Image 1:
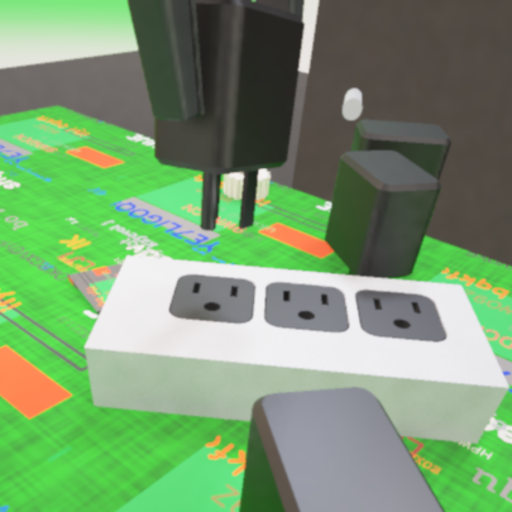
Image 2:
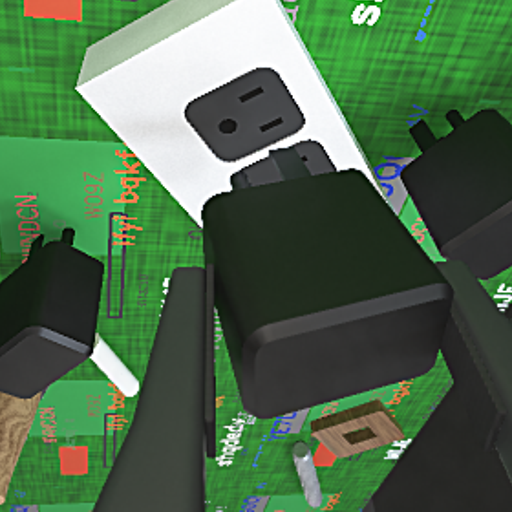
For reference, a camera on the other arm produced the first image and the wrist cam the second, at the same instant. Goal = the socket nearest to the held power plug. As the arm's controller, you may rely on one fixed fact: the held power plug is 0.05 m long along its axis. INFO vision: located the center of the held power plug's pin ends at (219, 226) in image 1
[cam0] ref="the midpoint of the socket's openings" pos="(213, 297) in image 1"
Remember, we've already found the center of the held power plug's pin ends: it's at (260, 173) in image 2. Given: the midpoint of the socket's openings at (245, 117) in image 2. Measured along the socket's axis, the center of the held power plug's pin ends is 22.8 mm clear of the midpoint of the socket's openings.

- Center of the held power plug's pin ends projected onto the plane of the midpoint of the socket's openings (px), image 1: (215, 296)

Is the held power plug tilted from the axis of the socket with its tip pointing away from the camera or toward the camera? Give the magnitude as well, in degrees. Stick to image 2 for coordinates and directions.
Away, 3°

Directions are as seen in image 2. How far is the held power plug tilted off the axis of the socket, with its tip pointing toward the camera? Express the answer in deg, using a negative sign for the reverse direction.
-3
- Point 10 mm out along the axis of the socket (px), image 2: (250, 140)
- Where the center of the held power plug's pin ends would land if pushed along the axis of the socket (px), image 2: (249, 117)

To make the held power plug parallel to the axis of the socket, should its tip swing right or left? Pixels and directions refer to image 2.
Right

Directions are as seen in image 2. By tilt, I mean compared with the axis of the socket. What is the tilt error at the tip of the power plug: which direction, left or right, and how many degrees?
Left, 10°

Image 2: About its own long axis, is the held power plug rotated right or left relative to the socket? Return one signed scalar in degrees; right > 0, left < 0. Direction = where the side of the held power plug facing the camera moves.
29

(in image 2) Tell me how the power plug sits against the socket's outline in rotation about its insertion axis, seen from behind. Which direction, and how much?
Clockwise, 29 degrees
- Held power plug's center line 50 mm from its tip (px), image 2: (352, 360)
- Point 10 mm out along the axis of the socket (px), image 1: (215, 268)
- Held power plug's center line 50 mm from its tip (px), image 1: (234, 6)

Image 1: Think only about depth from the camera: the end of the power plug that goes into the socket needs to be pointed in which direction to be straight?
Away from the camera

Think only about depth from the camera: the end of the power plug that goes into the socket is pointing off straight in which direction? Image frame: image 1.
Toward the camera
